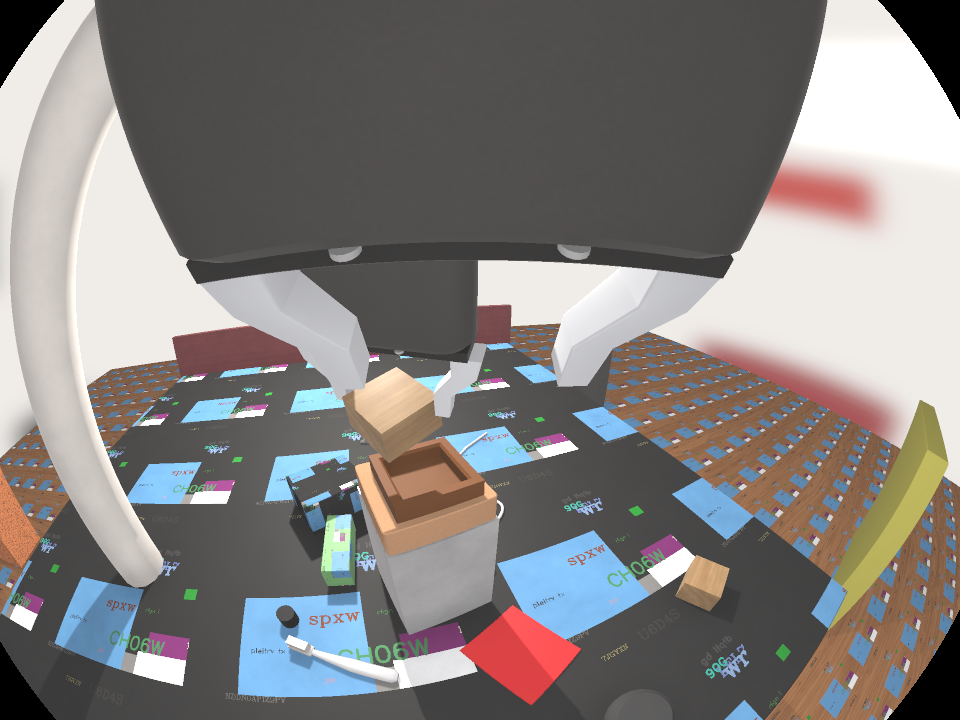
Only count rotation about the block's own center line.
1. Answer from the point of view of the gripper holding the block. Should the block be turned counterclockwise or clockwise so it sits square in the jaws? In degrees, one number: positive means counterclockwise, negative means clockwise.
+32

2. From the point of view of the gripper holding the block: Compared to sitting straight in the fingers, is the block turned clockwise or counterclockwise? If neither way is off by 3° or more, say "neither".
clockwise

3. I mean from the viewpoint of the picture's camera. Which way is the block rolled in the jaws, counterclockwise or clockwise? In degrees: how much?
clockwise, 32°

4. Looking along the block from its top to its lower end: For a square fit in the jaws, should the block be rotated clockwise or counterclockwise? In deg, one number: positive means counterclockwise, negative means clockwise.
+32
